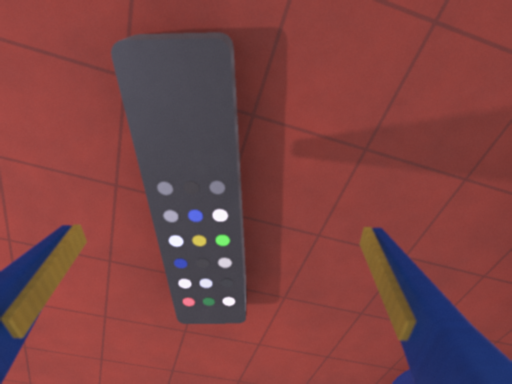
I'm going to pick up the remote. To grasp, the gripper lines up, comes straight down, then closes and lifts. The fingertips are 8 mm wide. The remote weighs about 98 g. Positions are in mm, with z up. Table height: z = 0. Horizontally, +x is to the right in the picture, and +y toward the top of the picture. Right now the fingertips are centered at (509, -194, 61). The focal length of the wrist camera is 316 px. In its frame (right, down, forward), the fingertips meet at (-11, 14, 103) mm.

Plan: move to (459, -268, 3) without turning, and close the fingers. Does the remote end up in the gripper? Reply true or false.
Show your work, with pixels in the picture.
Open fingertips: (81, 263) and (230, 264)
Their height above the table: 3 mm
Way in: a finger hits the remote at (229, 286).
Answer: false
